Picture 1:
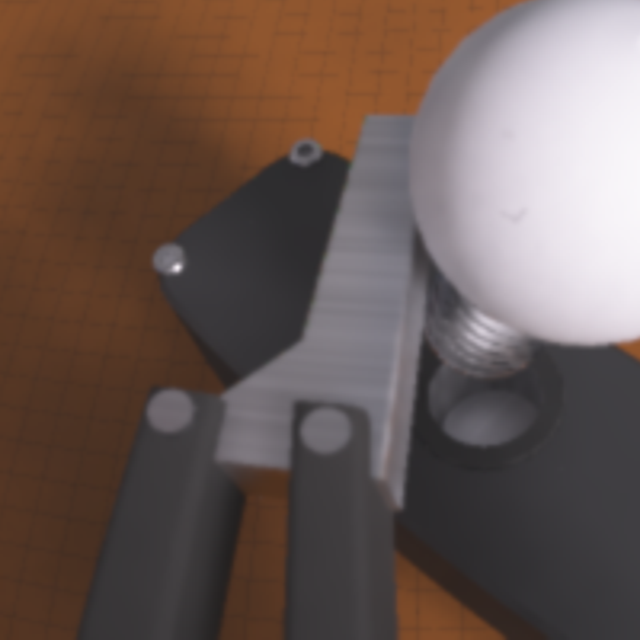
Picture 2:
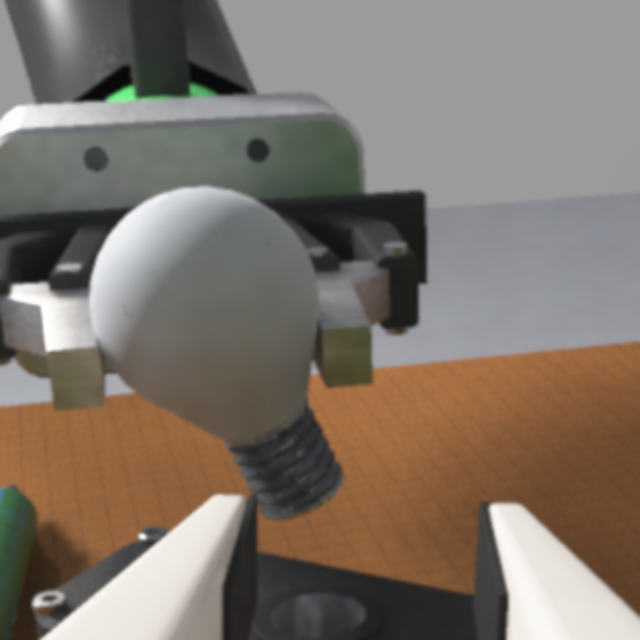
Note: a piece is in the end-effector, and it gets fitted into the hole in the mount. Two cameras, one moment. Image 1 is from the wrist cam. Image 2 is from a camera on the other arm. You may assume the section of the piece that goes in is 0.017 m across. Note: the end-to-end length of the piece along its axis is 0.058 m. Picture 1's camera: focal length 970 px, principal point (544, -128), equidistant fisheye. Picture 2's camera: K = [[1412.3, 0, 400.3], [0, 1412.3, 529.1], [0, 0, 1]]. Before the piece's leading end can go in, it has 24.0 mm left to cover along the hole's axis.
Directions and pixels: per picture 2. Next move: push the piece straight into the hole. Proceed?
Not yet. Swing the piece's top 22 degrees to the right and 2 degrees away from the viewer, pivoting on its lower end. Shift the piece 1.4 mm to the right. Then push it straight in.
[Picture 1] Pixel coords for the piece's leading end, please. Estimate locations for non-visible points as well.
(480, 326)
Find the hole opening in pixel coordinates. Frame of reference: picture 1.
(485, 395)
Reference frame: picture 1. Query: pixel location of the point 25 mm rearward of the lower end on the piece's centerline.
(543, 234)
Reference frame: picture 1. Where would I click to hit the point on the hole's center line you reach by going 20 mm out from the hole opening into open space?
(473, 337)
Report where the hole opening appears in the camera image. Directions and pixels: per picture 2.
(318, 615)
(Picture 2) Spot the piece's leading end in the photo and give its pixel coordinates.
(304, 495)
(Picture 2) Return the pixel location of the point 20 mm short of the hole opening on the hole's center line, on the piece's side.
(312, 516)
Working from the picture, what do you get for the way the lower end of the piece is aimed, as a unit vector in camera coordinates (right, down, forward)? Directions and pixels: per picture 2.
[0.39, 0.81, 0.44]
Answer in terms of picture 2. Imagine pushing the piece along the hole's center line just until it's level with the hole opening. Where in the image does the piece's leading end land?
(310, 615)
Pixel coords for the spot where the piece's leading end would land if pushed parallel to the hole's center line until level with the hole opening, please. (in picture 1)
(493, 397)
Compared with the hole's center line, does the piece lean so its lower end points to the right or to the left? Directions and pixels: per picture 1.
Left
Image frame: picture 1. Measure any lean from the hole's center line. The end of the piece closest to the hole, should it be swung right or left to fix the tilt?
It should be swung right.
